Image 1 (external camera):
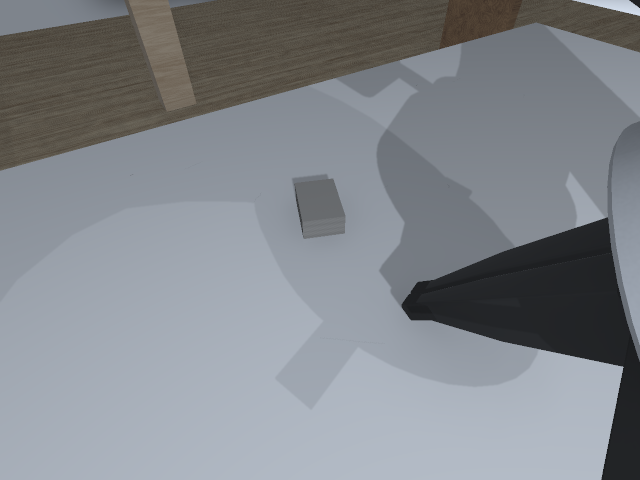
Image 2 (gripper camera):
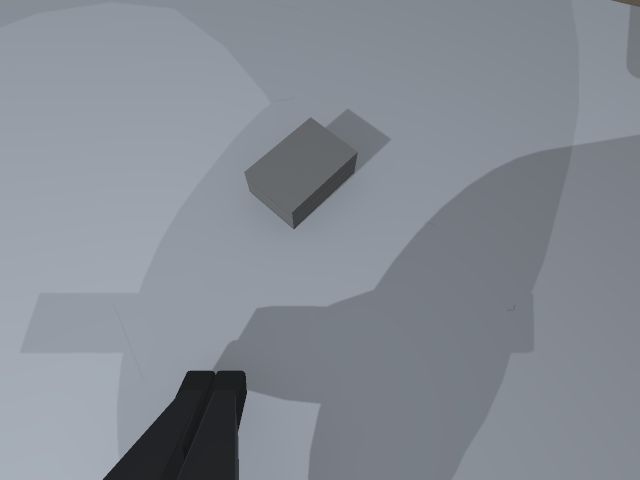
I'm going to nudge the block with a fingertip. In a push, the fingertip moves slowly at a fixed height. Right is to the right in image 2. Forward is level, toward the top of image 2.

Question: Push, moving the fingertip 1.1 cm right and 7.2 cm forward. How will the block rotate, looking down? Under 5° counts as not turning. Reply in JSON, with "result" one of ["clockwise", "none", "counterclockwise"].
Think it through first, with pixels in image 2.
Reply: The push goes from (217, 382) to (270, 173).
In image 2, it goes mostly up.
The center of mass is at (302, 172).
The push's line passes left of the center of mass.
Pushing up, left of the center of mass, turns it clockwise.
Answer: {"result": "clockwise"}

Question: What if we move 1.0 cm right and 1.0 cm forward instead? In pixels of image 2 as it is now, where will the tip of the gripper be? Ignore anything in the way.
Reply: (253, 346)
